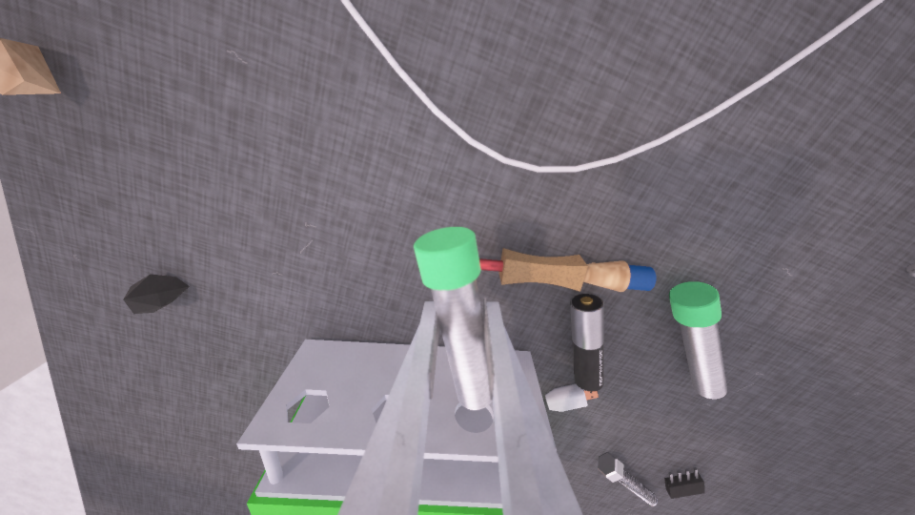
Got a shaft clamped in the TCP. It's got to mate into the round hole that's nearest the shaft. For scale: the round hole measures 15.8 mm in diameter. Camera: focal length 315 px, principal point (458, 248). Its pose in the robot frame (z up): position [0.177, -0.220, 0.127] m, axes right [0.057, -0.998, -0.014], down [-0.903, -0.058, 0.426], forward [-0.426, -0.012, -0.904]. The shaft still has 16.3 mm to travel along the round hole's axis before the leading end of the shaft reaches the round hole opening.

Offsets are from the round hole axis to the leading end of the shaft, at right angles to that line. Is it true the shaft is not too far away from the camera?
Yes
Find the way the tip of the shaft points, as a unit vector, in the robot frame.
[-0.97, -0.23, 0.01]
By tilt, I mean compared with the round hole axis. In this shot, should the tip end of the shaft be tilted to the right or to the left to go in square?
It should be tilted to the left.
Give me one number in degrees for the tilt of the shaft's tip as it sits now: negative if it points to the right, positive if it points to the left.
-13.1°
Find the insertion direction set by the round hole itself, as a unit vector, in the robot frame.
[-1.00, 0.00, 0.00]
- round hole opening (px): (474, 414)
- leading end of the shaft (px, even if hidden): (477, 396)
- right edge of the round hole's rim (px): (493, 417)
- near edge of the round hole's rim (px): (471, 432)
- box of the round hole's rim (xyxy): [454, 397, 493, 432]
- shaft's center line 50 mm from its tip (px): (452, 281)
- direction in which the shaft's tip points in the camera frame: [0.17, 0.90, 0.41]
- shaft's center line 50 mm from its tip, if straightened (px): (490, 279)
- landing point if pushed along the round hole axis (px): (473, 425)
